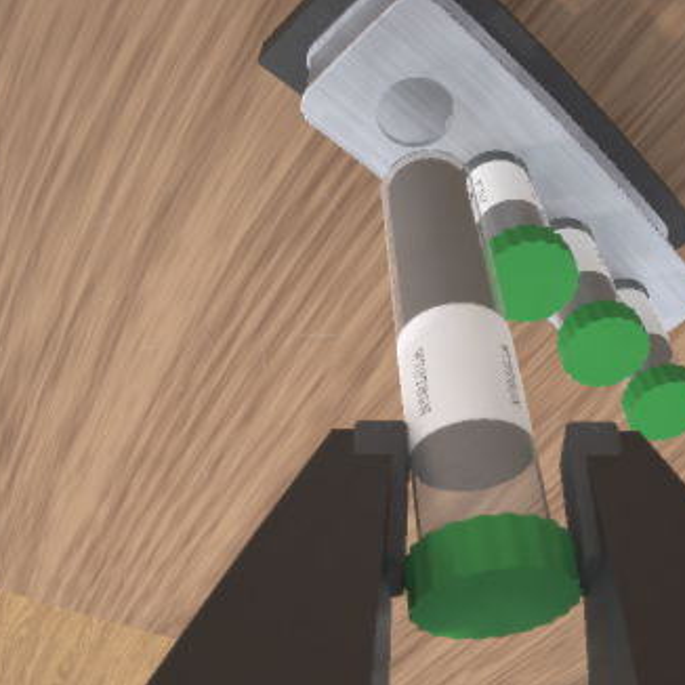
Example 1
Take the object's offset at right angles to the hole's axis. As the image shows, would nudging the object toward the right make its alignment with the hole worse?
No

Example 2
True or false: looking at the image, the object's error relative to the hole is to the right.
False

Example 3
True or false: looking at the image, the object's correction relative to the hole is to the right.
True

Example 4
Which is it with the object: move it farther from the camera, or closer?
Move it farther from the camera, 4.7 mm.

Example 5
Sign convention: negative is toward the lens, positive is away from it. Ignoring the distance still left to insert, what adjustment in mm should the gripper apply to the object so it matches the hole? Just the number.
4.7

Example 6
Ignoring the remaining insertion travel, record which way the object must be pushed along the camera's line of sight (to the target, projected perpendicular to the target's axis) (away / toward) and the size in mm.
Away, 4.7 mm

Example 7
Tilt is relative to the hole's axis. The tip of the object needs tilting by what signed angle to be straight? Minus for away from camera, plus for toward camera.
-8°

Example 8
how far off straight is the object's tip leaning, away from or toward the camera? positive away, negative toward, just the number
-8°

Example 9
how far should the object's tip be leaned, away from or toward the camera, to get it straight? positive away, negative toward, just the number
+8°
